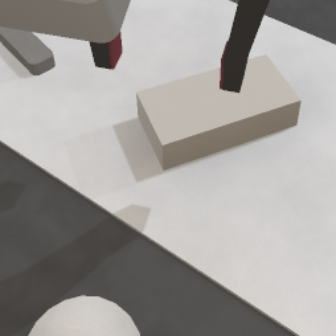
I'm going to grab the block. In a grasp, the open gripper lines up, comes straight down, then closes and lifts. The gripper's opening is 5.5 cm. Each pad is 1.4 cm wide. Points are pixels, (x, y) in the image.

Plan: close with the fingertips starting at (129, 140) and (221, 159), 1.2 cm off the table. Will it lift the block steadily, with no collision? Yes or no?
No
